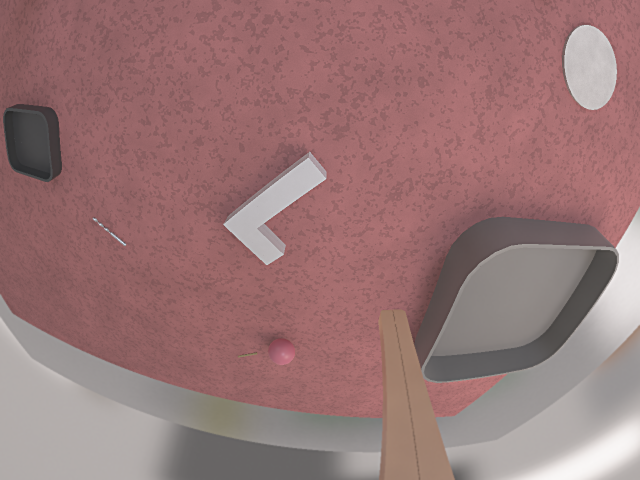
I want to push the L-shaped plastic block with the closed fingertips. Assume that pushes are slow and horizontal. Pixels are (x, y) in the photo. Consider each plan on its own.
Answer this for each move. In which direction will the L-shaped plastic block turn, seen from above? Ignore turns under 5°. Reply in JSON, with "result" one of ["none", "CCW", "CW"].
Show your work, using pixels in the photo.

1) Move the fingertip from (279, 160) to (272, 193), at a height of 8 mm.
Center of mass: (269, 211)
The line of the push goes through the center of mass.
The fingertip meets that side 53° from head-on, so it slides along it, and the force ends up left of the center of mass.
That turns it clockwise.
Answer: {"result": "CW"}

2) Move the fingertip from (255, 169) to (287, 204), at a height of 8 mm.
Center of mass: (269, 211)
Looking along the push, its line passes 19 mm left of the center of mass.
Pushing on the left turns it clockwise.
Answer: {"result": "CW"}

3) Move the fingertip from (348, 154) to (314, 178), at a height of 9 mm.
Center of mass: (269, 211)
The line of the push goes through the center of mass.
That leaves almost no lever to turn it.
Answer: {"result": "none"}

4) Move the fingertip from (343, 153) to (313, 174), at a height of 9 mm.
Center of mass: (269, 211)
Looking along the push, its line passes 4 mm right of the center of mass.
That leaves almost no lever to turn it.
Answer: {"result": "none"}

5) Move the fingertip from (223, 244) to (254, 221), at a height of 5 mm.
Center of mass: (269, 211)
The line of the push goes through the center of mass.
That leaves almost no lever to turn it.
Answer: {"result": "none"}

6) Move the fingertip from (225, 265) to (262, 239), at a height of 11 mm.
Center of mass: (269, 211)
Looking along the push, its line passes 19 mm right of the center of mass.
Pushing on the right turns it counterclockwise.
Answer: {"result": "CCW"}
